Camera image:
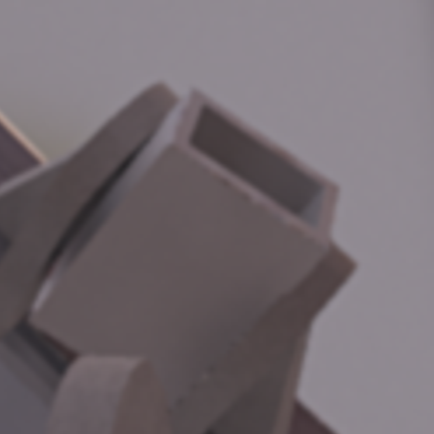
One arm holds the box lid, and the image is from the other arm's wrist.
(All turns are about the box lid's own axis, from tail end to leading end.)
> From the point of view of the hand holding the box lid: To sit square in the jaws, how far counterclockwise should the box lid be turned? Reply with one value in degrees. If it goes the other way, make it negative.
18
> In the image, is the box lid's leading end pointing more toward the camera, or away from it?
toward
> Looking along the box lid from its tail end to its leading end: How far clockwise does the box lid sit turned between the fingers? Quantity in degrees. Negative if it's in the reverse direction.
18
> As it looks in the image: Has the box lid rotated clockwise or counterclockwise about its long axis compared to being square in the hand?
counterclockwise
